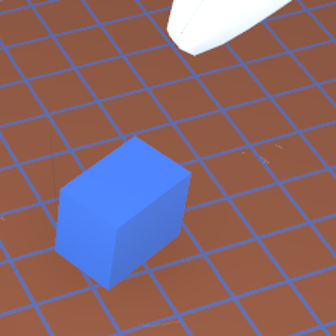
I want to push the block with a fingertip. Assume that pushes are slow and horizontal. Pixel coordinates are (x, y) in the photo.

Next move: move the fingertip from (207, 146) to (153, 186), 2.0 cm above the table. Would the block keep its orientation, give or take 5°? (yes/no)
yes
